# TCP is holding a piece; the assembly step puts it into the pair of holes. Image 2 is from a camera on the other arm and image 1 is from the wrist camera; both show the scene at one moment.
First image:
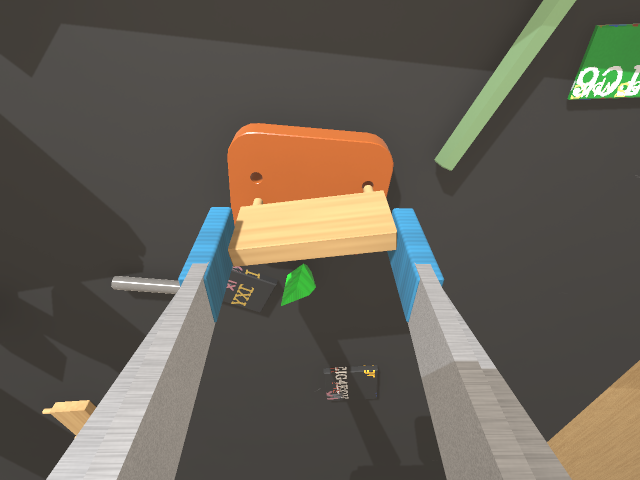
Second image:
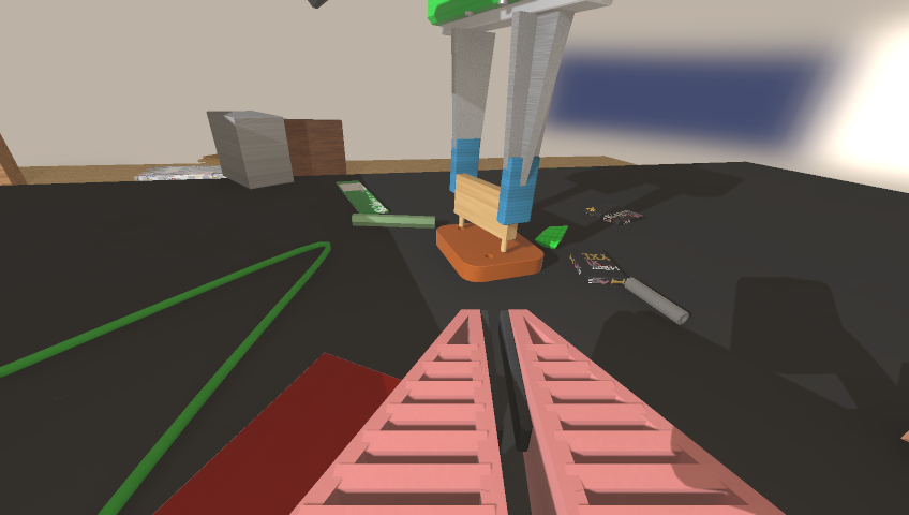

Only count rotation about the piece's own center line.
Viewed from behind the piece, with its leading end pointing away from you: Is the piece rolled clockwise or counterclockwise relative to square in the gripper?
counterclockwise
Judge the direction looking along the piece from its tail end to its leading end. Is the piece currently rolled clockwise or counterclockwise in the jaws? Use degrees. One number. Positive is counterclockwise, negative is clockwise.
8.0
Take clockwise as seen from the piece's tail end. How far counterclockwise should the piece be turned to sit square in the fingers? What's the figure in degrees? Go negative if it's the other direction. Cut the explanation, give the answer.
-8.0
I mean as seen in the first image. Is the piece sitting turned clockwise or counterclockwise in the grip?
counterclockwise
